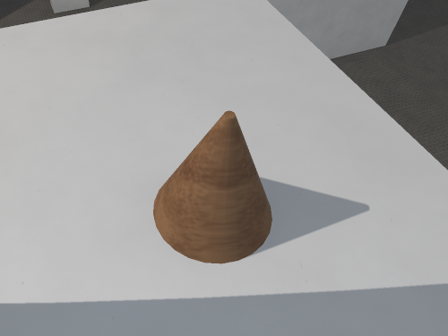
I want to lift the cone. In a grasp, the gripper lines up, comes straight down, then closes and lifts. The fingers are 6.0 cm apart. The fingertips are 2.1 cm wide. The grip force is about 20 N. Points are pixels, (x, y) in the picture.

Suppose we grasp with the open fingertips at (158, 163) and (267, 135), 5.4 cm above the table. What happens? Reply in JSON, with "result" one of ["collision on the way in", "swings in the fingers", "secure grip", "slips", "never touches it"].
{"result": "secure grip"}
